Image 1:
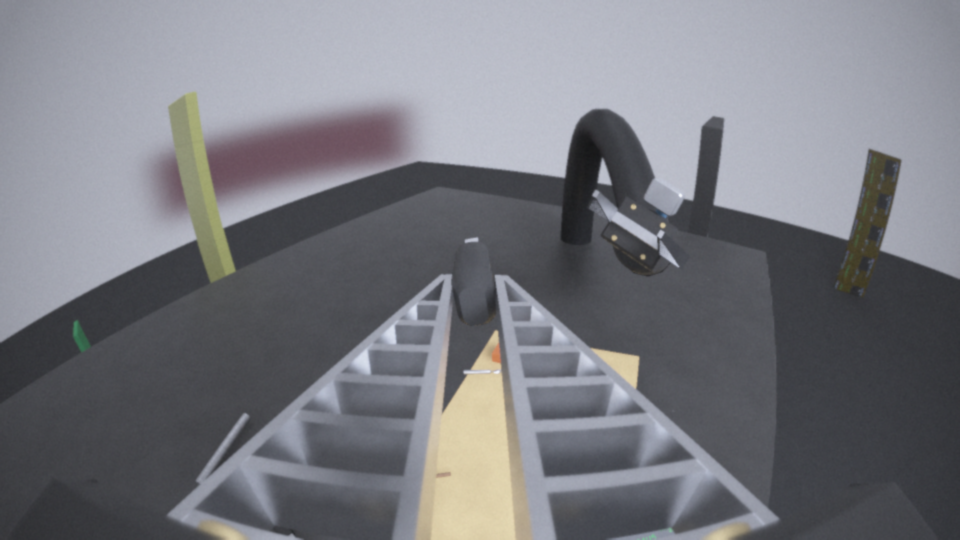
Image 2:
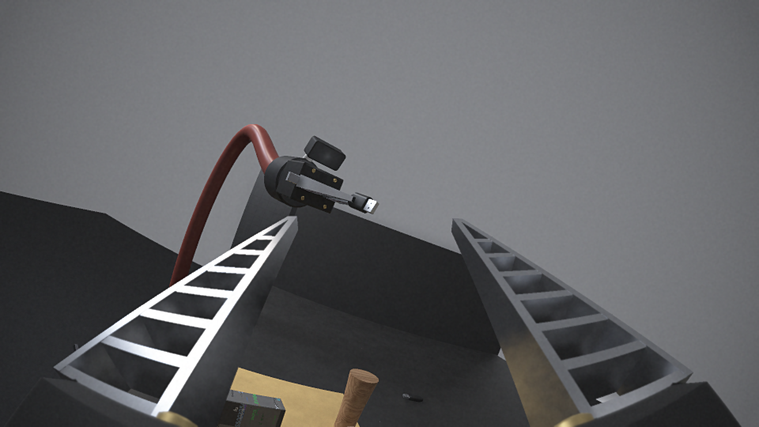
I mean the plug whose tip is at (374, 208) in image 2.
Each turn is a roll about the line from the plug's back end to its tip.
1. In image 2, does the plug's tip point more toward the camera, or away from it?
toward

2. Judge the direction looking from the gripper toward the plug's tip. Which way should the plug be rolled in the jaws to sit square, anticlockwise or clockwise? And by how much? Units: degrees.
clockwise, 11°

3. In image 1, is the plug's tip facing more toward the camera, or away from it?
away

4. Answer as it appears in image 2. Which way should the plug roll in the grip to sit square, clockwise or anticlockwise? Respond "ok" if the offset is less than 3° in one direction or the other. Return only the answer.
anticlockwise
